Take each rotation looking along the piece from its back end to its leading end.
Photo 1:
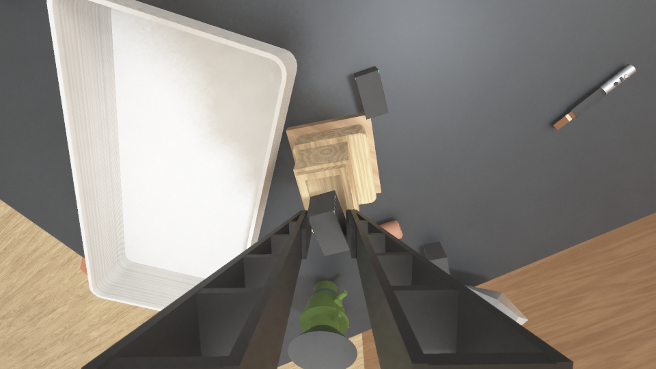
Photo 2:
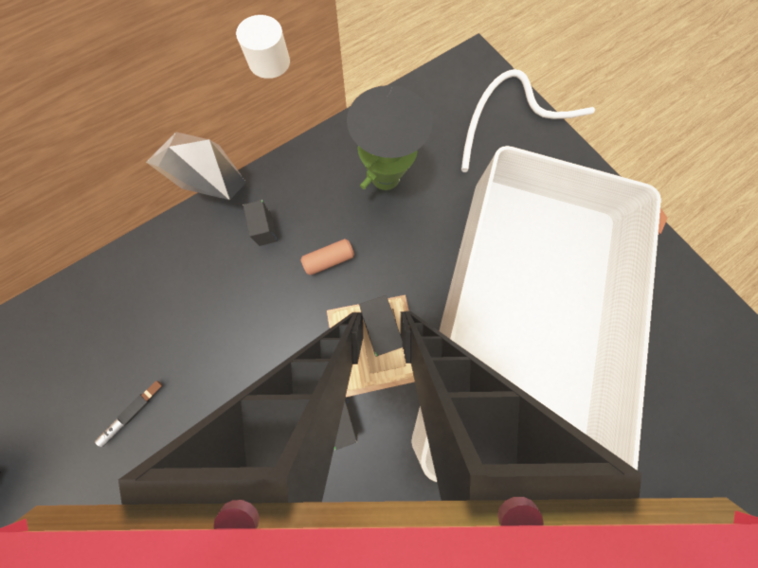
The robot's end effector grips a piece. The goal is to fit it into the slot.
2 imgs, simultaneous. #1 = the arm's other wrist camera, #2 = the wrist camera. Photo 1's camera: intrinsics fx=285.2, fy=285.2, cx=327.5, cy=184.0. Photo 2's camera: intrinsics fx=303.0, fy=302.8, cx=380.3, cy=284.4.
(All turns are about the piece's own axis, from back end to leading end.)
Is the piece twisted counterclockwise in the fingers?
yes
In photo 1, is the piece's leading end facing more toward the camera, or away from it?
away
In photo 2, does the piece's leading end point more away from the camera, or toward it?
away
